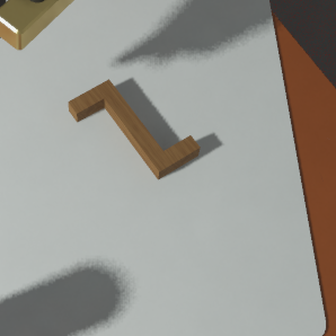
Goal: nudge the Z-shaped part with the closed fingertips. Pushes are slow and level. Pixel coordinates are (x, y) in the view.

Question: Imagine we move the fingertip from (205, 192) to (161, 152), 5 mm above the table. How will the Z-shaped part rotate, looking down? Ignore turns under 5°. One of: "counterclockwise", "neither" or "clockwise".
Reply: neither
